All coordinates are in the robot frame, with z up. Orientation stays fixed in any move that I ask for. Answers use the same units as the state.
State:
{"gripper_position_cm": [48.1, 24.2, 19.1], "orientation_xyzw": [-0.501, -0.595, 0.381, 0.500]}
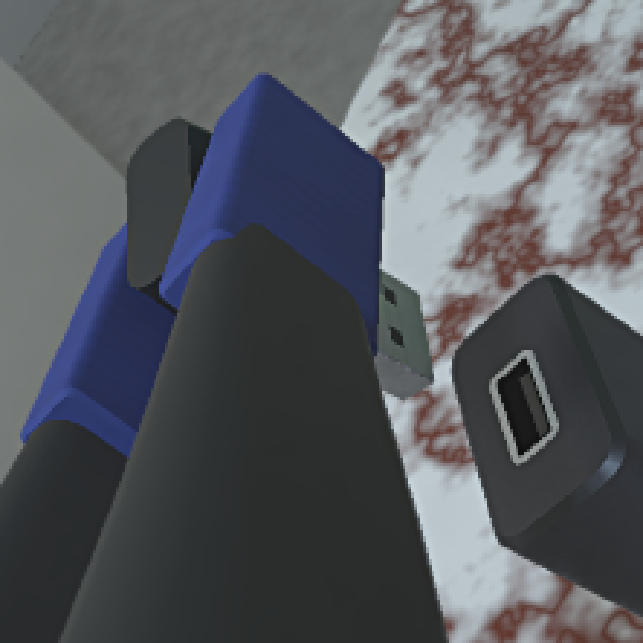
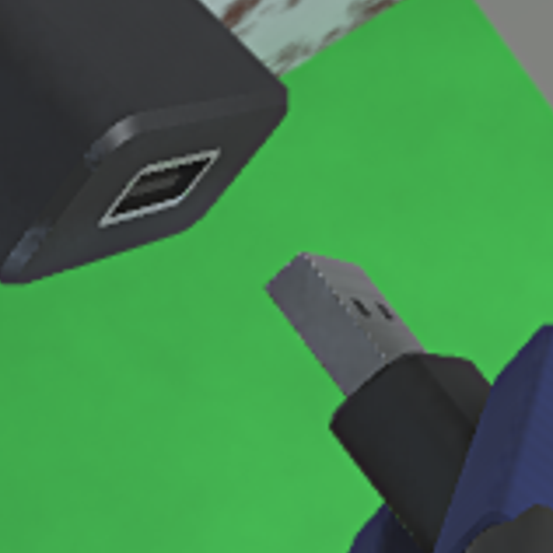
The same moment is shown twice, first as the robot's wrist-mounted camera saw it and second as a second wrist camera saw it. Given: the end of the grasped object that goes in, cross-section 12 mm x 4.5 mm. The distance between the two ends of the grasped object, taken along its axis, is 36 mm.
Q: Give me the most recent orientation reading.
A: [-0.501, -0.595, 0.381, 0.500]
